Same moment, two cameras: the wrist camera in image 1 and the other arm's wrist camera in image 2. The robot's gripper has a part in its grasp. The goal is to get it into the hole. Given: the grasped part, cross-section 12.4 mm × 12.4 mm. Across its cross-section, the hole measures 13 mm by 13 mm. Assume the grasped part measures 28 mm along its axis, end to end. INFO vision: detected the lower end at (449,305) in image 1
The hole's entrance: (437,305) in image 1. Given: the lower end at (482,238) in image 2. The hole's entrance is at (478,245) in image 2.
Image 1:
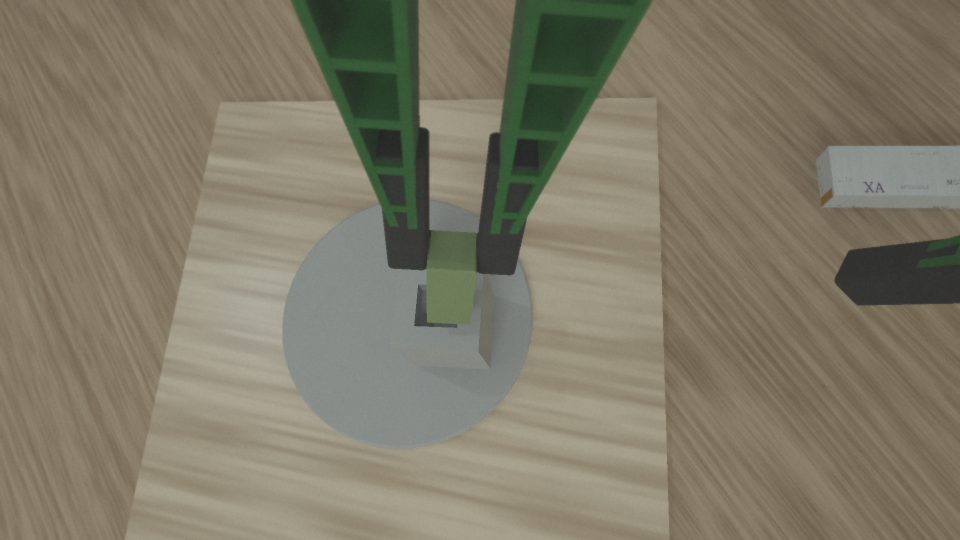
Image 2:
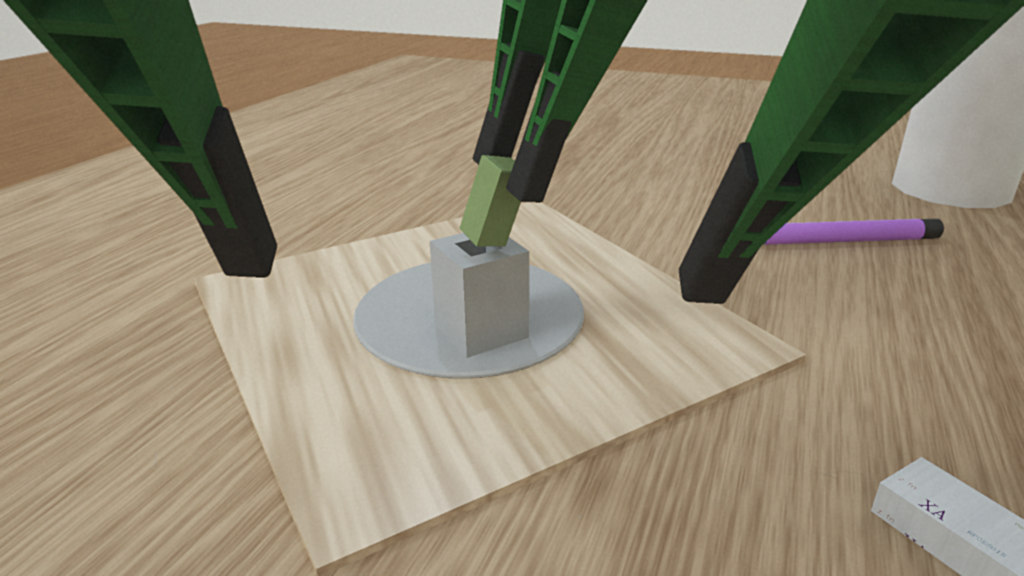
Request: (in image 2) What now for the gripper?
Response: Tilt the part's back end 18° to the left, pivoting on its lower end. Turn it 3° clockwise, as seen from its back end. Move the part 0.0013 m to the left and 0.0046 m away from the viewer. Then push it straight in.
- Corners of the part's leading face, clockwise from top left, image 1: (431,287), (470,289), (468,324), (428,321)
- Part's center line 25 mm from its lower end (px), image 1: (452,257)
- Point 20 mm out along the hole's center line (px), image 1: (424,287)
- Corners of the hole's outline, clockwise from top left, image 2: (454,243), (485,235), (503,248), (471,256)
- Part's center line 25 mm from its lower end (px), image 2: (503,173)
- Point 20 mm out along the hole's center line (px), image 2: (477,193)
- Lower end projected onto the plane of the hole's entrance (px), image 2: (482,251)
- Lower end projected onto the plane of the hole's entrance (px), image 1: (452,309)

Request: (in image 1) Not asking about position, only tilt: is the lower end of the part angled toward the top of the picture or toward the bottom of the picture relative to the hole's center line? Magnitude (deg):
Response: Down, 15°
